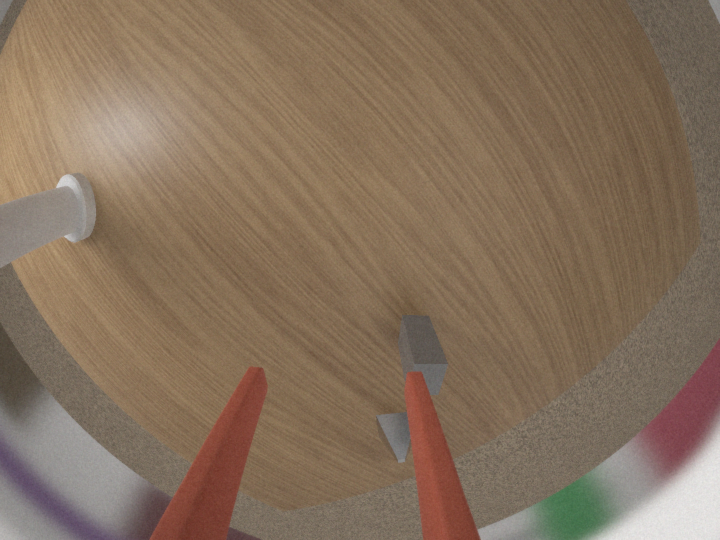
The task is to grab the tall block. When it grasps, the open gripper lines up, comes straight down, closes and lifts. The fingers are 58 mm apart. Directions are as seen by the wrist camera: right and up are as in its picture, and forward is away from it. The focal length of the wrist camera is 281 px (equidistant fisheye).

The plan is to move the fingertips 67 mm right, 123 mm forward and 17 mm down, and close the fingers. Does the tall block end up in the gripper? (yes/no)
yes

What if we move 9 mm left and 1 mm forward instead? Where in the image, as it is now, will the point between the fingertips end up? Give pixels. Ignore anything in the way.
(311, 380)

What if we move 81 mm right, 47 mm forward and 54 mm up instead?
(479, 255)

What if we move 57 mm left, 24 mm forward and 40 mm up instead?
(226, 281)

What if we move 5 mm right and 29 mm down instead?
(347, 440)
